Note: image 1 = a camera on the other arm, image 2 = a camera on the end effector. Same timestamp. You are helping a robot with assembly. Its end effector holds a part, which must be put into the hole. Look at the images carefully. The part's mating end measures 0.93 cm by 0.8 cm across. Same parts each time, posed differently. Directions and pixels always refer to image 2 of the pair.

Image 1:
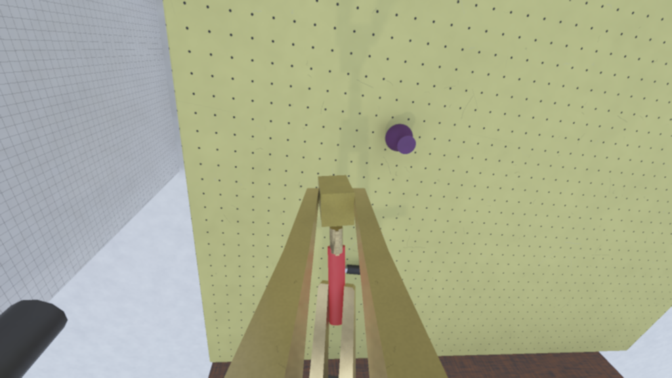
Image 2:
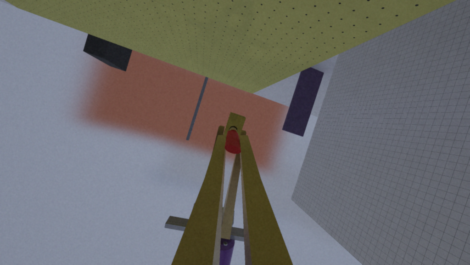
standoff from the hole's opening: 8.0 mm

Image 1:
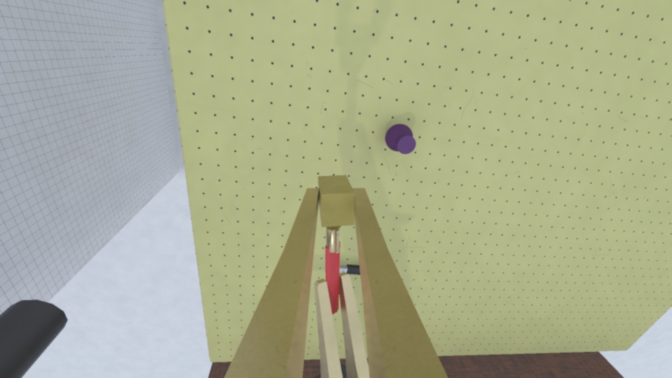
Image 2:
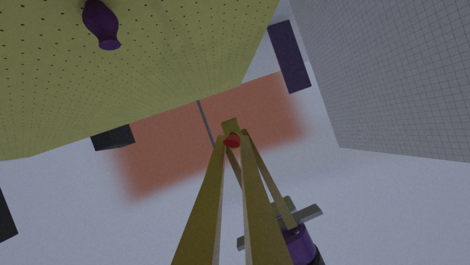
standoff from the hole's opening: 8.0 mm

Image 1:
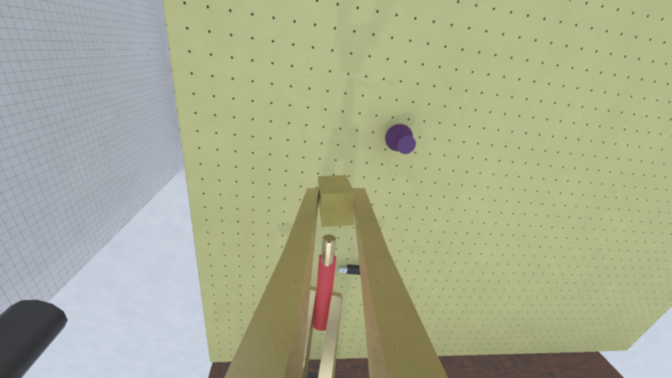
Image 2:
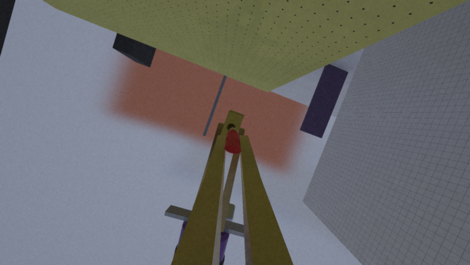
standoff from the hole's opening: 15.0 mm
